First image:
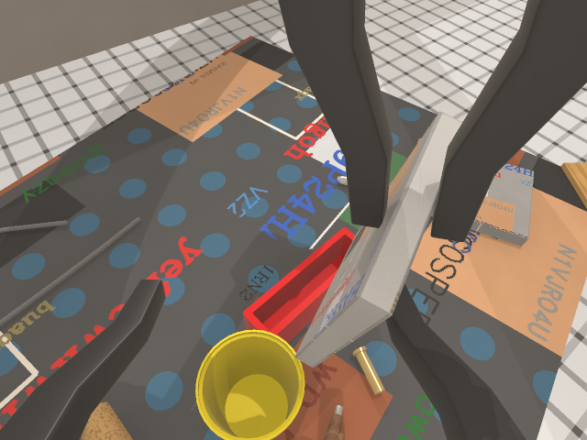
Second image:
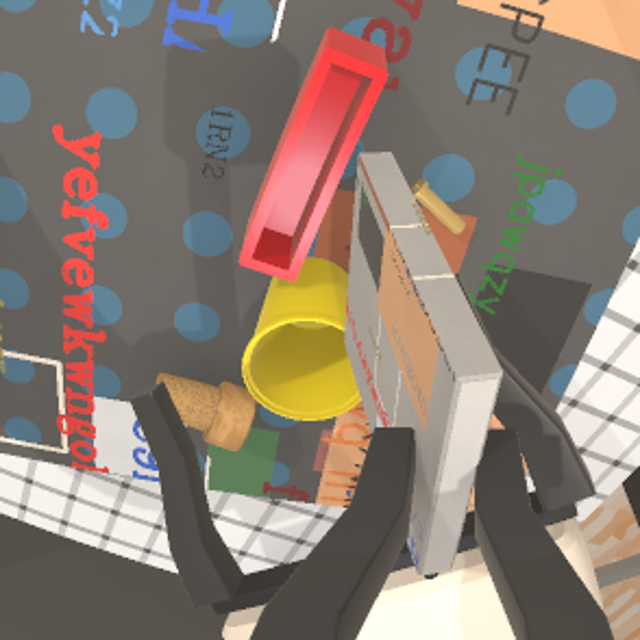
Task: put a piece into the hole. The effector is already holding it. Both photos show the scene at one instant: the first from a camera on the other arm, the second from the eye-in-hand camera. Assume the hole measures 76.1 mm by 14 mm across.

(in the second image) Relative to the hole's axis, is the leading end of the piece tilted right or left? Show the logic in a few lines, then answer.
Leading end at (364, 254)
50 mm back along its center line: (404, 361)
If it were straight, that would be at (370, 352)
The difference has a component of 35.5 px right
At about 3.85 px/mm, that's 35.5 / 3.85 = 9.2 mm
Its tail end leans asin(9.2 / 50) = 11° that way, so its leading end points left
Final answer: Left
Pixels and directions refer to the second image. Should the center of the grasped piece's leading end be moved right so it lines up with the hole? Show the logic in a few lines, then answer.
Leading end at (364, 254), hole at (307, 173)
Gap along the axis ≈ 25.5 mm
Pushed straight in, it lands at (363, 216)
Its miss has a component of 57.2 px right
Scale that way ≈ 2.96 px/mm
Offset = 57.2 / 2.96 = 19.3 mm
Final answer: No
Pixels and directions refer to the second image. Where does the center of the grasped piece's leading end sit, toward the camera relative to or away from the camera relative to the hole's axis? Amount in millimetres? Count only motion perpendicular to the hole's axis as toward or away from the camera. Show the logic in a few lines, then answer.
The second image: leading end at (364, 254), hole at (307, 173)
The first image: leading end at (336, 294), hole at (310, 278)
Let g be the gap along the axis, d the offset away from the second image's camera, and s the offset to the right in the second image
s ≈ 19.3 mm
In the second image it looks 23.1 mm out along the axis: 0.41 g + 0.91 d - 0.09 s = 23.1
In the first image it looks -6.3 mm out along the axis: 0.48 g - 0.84 d - 0.27 s = -6.3
Solving: g = 25.4 mm, d = 15.8 mm
Final answer: 15.8 mm away
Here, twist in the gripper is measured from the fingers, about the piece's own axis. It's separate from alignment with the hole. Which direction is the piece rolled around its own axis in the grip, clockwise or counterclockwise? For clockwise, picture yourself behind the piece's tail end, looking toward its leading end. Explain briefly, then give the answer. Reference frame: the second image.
Across its leading end, its midline runs from (351, 254) to (377, 253)
Square in the fingers, that would run from (351, 256) to (377, 251)
So it's rolled about 10° clockwise
Final answer: Clockwise
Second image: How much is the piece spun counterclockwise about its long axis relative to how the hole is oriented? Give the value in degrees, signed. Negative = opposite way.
+19
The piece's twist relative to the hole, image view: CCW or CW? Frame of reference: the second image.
CCW
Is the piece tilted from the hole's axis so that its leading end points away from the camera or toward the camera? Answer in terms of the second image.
Toward
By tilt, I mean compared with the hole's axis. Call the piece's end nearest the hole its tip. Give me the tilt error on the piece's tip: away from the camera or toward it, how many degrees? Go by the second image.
Toward the camera, 5°
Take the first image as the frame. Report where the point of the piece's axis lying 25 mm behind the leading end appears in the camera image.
(350, 277)
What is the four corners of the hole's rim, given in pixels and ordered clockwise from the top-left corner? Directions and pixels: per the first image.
(252, 313), (344, 234), (362, 247), (269, 331)
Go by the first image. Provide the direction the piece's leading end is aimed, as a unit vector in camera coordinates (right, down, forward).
[-0.16, 0.47, 0.87]
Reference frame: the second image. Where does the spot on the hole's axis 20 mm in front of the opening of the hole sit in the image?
(304, 199)
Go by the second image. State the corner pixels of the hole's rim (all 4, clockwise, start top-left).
(331, 62), (372, 79), (288, 270), (251, 258)
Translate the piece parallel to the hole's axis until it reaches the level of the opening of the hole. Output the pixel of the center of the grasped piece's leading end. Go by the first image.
(331, 315)
